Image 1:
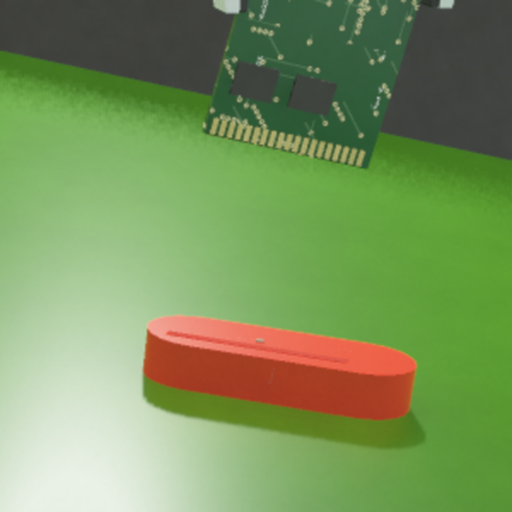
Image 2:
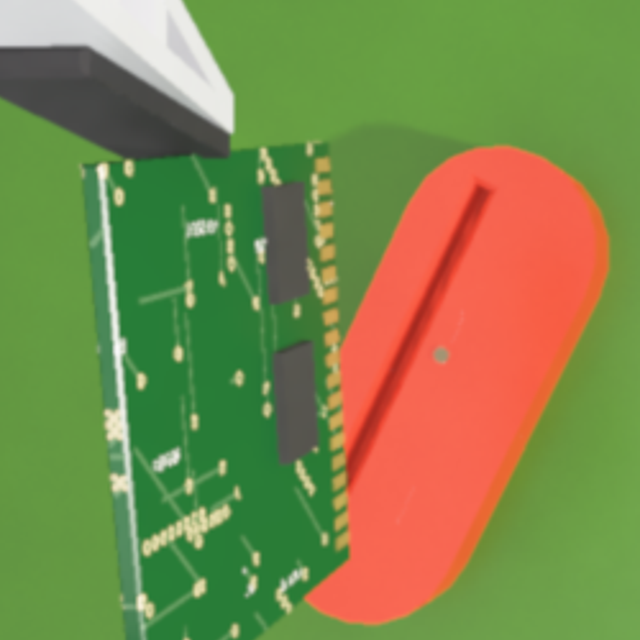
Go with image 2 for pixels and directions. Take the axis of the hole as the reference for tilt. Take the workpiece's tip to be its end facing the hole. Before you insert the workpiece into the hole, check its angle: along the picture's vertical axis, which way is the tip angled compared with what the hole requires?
Up
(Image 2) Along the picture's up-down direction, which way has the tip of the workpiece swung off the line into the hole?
Upward
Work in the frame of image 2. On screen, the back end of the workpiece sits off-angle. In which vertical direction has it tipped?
Down
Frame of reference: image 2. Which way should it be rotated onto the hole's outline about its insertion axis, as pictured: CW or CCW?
CW
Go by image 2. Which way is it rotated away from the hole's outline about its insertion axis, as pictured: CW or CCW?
CCW
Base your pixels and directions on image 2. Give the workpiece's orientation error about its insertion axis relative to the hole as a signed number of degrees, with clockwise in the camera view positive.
-26°
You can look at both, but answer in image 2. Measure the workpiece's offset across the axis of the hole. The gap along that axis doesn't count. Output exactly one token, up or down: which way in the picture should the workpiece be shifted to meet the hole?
up
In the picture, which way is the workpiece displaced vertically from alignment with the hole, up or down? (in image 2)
Down
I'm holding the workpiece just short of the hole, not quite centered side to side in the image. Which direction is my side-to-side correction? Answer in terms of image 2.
Leftward.
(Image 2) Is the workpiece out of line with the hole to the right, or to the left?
right
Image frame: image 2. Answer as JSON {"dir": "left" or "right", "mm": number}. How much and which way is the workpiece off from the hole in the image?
{"dir": "right", "mm": 5}
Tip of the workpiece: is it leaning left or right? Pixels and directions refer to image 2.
Right.
